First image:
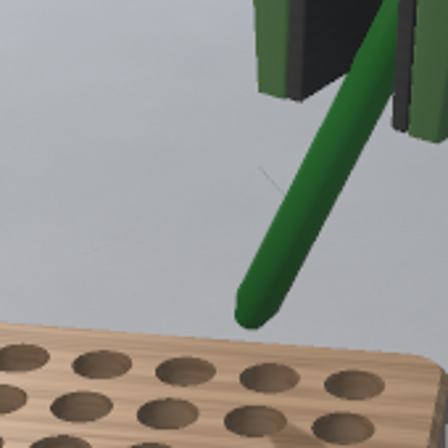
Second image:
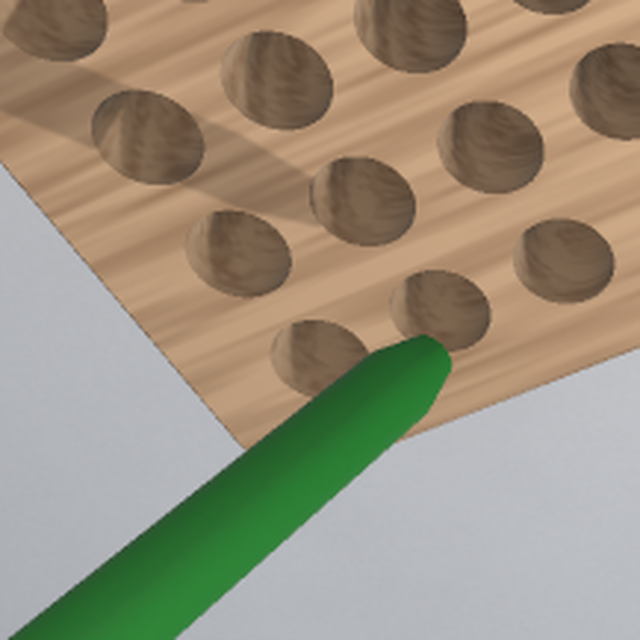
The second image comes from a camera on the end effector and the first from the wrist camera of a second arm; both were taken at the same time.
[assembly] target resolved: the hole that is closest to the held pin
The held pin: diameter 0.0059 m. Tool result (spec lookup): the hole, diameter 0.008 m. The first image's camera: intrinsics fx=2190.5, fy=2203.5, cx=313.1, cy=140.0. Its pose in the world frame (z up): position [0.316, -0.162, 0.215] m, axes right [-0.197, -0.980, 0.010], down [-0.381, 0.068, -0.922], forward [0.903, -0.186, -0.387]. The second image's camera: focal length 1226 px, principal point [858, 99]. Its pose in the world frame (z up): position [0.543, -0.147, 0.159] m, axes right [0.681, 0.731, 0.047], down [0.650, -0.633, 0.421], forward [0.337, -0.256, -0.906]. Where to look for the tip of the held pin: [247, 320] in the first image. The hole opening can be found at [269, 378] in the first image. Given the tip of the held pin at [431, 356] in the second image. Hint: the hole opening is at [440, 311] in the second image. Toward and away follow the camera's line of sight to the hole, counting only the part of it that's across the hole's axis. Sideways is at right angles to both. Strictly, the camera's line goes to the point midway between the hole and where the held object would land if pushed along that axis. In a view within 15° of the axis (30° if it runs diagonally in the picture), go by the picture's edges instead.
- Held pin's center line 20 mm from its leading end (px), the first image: [306, 206]
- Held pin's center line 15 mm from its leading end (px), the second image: [271, 490]
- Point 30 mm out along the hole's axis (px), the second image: [306, 606]
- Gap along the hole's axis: 8.9 mm
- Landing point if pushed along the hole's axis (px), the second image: [461, 288]
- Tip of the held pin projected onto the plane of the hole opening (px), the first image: [248, 381]
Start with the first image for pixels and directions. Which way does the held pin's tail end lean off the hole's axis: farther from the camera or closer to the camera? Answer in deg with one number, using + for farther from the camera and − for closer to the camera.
-14
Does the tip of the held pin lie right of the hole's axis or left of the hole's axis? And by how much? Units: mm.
2.8 mm left
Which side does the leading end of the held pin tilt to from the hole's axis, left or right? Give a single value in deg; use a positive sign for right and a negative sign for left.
-21
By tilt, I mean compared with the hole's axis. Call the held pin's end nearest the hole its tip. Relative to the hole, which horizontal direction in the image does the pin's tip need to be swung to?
Right
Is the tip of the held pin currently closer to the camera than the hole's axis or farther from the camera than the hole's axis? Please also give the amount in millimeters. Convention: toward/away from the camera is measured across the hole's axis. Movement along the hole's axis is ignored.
0.8 mm closer
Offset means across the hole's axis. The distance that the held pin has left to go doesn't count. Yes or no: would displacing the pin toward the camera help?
No
